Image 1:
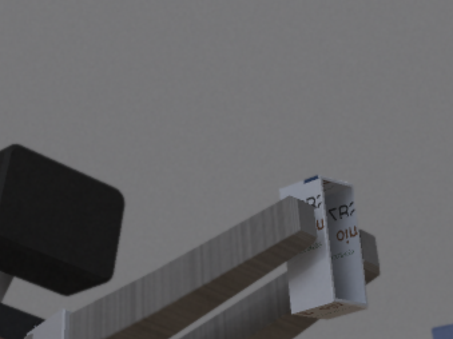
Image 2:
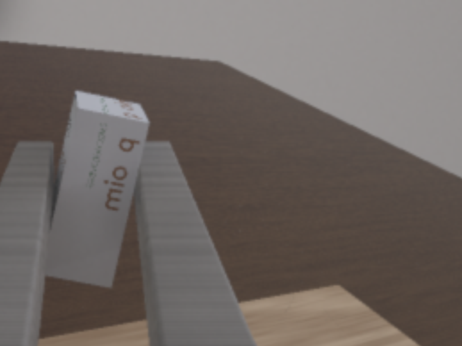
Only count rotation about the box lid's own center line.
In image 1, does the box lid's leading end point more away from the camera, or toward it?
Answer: Toward
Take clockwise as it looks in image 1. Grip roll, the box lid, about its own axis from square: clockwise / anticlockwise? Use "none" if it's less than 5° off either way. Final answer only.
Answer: Anticlockwise
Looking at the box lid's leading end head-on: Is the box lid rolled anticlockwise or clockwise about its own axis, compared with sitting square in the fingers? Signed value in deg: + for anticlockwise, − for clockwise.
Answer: 13
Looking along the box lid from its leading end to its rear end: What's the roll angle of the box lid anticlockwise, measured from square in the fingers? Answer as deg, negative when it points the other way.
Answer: 13
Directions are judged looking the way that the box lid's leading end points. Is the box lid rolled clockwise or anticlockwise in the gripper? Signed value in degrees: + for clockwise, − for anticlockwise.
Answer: 13
